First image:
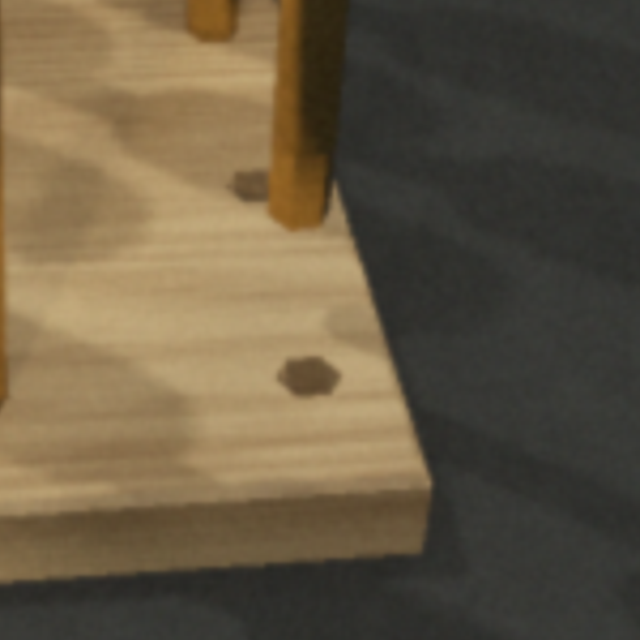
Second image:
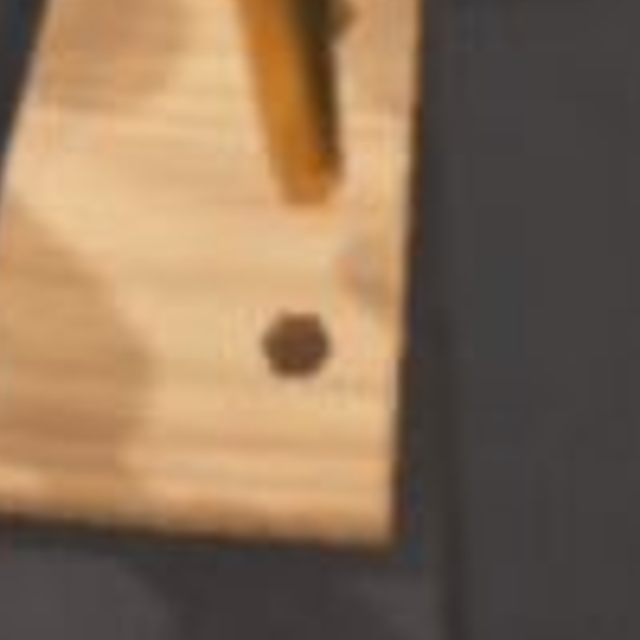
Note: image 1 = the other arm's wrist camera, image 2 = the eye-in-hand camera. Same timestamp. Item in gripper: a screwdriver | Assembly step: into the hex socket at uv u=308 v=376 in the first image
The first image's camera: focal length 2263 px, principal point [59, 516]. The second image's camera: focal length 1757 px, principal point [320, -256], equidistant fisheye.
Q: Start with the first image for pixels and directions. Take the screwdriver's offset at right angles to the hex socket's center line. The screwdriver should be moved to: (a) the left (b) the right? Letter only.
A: b
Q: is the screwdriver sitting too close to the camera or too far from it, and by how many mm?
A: too far from the camera, 12.7 mm
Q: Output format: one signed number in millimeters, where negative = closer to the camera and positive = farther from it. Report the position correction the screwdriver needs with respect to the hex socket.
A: -12.7
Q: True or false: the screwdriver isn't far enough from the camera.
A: False
